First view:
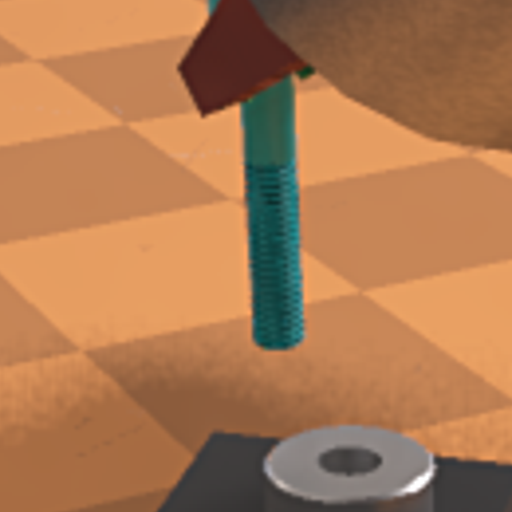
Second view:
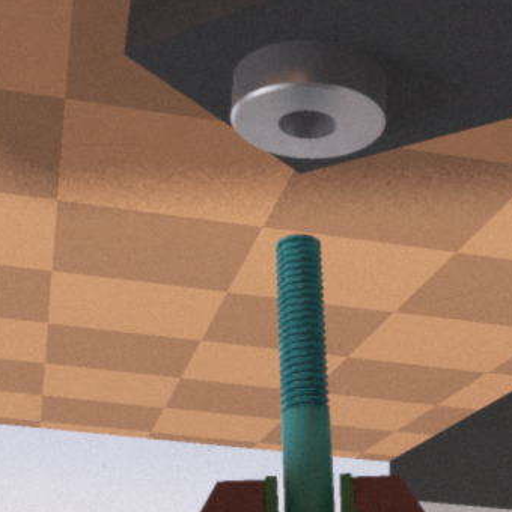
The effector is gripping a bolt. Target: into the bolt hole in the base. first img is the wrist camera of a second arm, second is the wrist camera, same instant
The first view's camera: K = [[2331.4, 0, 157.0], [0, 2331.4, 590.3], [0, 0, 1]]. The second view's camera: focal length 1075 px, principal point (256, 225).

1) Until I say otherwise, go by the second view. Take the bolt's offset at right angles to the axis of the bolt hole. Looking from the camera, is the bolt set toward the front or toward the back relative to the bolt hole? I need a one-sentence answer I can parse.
It is set toward the back.
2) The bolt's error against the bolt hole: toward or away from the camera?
Away
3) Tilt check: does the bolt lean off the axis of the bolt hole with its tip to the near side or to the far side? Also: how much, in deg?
2.9° to the far side
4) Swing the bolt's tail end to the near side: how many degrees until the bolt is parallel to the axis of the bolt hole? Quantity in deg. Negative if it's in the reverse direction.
-2.9
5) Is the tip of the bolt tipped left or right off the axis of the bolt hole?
Left
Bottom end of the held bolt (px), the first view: (278, 339)
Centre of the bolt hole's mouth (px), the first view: (349, 460)
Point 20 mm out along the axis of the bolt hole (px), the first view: (349, 292)
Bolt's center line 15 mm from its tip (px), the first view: (273, 217)
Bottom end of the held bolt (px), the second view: (298, 243)
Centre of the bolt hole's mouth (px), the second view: (307, 124)
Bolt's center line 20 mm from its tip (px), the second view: (304, 394)
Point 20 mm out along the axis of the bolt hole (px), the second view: (301, 280)
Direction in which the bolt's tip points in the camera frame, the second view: [-0.02, -0.90, 0.44]
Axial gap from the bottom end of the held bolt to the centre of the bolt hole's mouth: 10.2 mm
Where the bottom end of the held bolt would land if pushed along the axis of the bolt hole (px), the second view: (301, 171)
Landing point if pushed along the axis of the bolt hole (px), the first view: (280, 421)
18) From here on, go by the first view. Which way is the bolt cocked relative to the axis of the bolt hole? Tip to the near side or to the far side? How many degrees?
5.1° to the far side
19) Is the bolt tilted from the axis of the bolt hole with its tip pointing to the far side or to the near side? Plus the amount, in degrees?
5.1° to the far side
